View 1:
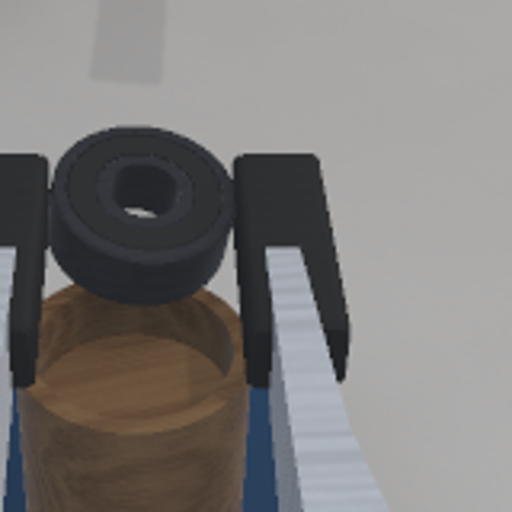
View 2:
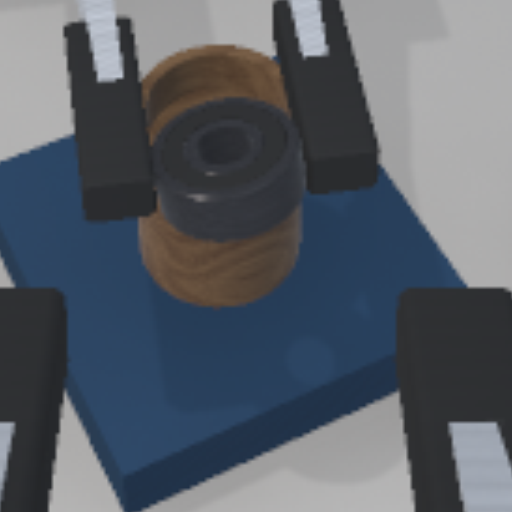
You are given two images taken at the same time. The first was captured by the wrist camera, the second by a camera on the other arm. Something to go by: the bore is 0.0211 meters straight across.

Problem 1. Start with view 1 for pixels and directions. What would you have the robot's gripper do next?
Swing the held bearing's top 7° to the left and 11° further from the camera, pivoting on its leading end. Move the held bearing 16 mm nearer to the camera. Then guide it straight in.
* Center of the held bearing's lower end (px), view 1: [136, 234]
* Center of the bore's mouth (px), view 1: [133, 348]
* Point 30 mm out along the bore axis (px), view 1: [132, 116]
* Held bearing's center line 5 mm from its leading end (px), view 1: [141, 206]
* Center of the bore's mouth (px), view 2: [217, 108]
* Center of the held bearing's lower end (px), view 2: [232, 188]
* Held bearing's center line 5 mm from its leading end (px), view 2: [227, 161]
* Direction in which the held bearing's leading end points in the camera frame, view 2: [0.15, 0.85, 0.51]
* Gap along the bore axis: 2 mm
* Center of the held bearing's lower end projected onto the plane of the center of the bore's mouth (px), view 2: [232, 199]
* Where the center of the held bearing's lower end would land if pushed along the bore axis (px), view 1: [136, 251]
